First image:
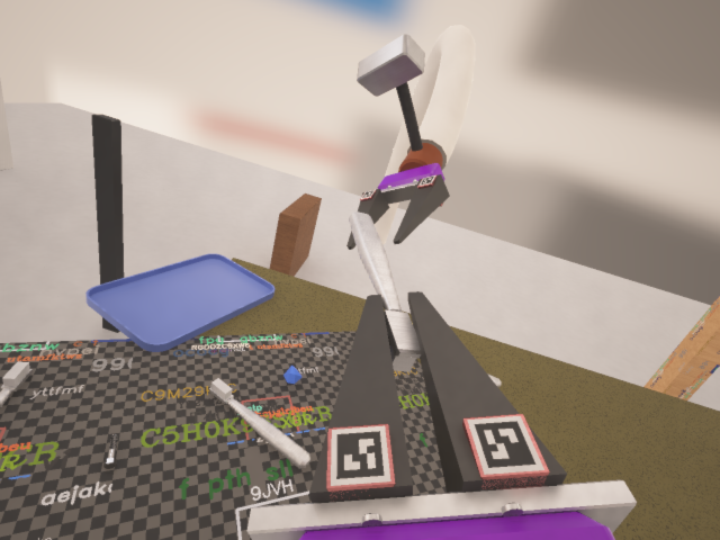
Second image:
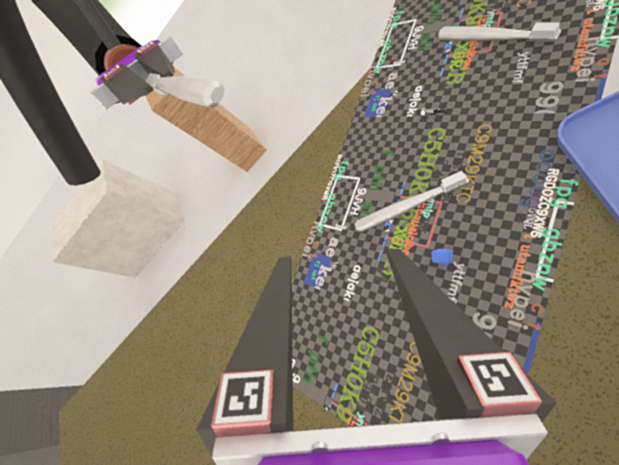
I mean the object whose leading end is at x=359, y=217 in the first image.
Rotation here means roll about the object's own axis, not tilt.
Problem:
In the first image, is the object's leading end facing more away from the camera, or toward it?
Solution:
away
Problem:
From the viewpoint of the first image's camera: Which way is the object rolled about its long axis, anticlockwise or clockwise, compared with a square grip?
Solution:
clockwise
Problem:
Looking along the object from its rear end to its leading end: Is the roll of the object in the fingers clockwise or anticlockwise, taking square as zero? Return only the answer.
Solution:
clockwise
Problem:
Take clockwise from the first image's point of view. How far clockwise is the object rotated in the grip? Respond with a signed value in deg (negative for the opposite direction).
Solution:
19
